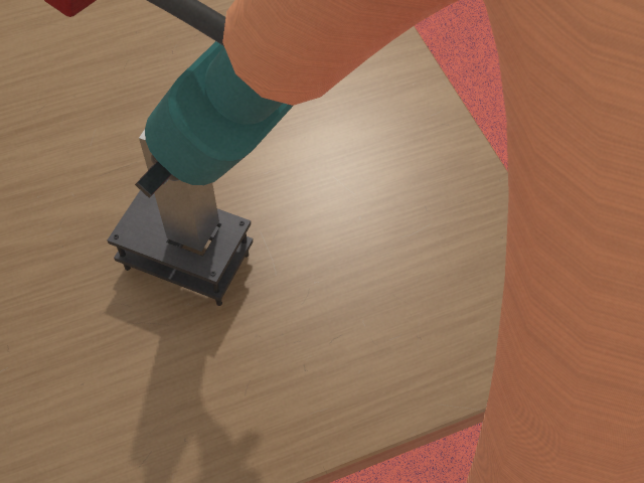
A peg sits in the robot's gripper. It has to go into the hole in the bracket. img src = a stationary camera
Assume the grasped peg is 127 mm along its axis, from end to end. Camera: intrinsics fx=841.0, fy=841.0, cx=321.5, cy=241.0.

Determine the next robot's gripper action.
It's lined up and straight, so push it straight in.

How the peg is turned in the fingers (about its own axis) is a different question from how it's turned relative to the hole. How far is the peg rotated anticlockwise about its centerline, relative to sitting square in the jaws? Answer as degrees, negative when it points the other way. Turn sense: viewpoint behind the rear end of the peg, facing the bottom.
10.9

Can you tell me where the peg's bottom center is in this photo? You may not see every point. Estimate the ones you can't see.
(193, 229)

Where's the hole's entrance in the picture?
(194, 233)

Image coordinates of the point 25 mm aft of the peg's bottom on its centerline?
(189, 212)

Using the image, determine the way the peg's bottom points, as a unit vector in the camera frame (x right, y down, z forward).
[-0.01, 0.53, 0.85]

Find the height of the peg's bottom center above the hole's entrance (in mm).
5

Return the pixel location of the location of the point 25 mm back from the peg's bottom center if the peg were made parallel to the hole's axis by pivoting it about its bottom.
(189, 212)

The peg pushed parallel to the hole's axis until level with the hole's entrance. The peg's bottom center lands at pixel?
(194, 233)
